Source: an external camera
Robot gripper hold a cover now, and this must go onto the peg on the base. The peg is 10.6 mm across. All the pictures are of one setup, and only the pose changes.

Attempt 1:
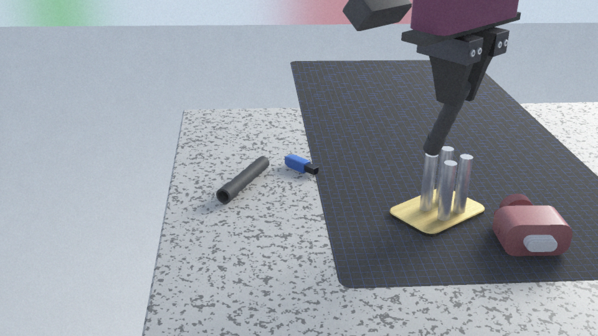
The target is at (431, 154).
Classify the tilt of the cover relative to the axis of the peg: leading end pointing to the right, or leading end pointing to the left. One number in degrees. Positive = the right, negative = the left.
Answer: -12.5

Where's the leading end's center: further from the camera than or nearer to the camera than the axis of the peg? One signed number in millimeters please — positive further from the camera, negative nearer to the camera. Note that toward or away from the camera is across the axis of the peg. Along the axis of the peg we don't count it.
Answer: -2.4

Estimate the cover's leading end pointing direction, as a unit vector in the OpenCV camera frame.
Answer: [-0.13, 0.58, 0.81]

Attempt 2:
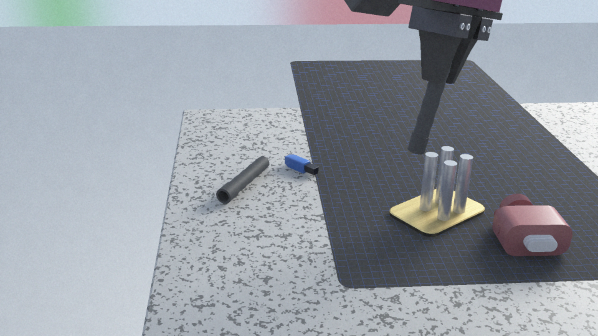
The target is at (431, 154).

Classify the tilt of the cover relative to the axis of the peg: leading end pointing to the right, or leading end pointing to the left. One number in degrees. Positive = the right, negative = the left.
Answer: -10.3

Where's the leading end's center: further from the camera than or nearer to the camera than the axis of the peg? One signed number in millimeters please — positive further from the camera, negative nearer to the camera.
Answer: -4.3

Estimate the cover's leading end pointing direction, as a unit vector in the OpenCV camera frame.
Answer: [-0.20, 0.88, 0.43]

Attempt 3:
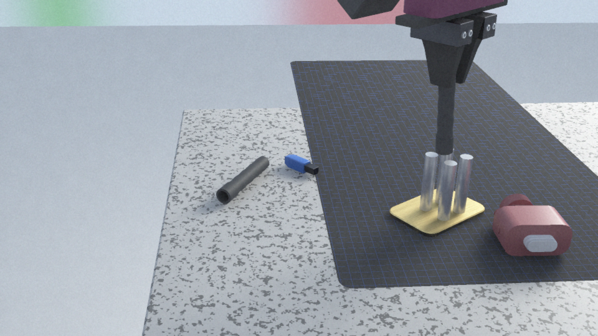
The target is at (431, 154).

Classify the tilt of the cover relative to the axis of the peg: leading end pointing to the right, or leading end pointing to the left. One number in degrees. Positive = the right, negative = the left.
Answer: 4.0

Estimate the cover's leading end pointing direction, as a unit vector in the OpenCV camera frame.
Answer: [0.08, 0.85, 0.52]

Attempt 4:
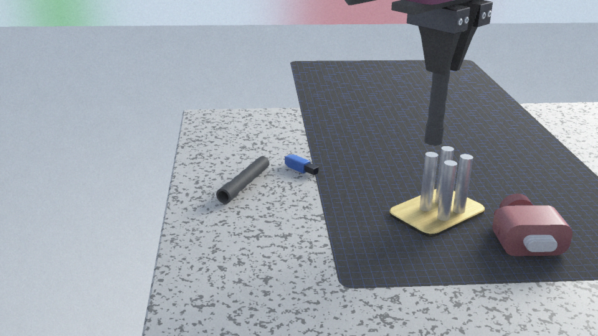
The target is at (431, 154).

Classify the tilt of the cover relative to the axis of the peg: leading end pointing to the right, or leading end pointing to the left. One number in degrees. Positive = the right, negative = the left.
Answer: 0.0

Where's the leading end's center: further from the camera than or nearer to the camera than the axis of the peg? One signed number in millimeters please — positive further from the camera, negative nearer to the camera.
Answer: 0.0

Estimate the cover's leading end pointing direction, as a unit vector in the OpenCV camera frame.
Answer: [-0.02, 0.90, 0.44]

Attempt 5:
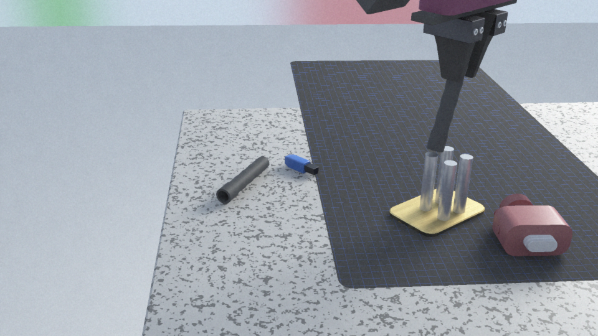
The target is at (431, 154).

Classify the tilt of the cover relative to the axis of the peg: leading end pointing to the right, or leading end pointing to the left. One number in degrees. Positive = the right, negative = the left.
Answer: -9.3

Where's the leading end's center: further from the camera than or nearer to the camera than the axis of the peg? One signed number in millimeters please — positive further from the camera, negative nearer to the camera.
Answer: 3.4

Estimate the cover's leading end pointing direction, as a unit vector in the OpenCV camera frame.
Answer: [-0.23, 0.94, 0.24]

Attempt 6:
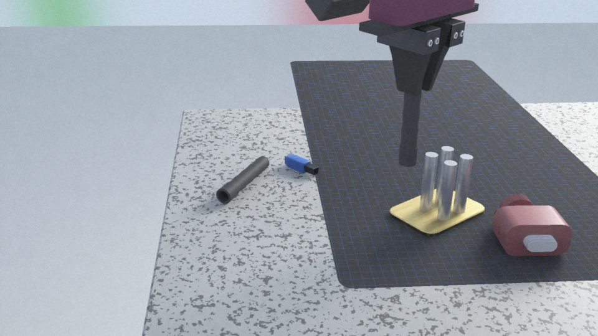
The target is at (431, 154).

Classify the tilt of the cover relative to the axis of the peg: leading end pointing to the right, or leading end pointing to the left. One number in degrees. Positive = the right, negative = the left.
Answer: 1.1

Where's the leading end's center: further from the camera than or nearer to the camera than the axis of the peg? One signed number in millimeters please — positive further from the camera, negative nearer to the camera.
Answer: -25.0

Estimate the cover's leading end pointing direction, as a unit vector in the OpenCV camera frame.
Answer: [0.00, 0.91, 0.42]

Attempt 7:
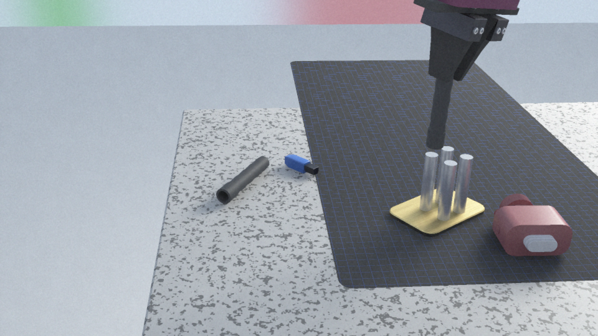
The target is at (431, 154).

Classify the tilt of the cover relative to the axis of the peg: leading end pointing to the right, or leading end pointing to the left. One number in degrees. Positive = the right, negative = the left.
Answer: -1.5

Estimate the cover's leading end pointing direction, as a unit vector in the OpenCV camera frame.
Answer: [-0.02, 0.84, 0.55]

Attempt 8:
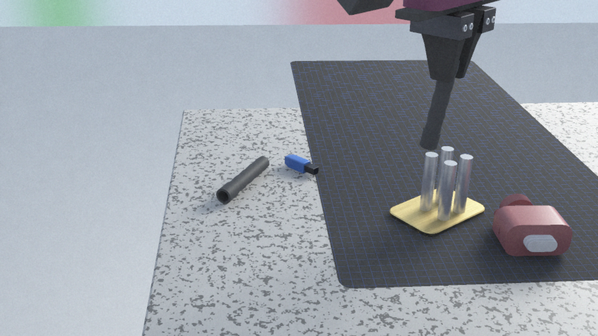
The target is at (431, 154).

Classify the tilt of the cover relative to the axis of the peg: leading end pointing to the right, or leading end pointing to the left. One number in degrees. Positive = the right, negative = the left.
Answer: -7.3

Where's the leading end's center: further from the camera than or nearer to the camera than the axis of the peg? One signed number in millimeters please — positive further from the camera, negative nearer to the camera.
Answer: -3.6

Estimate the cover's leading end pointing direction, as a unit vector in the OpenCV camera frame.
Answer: [-0.12, 0.83, 0.54]
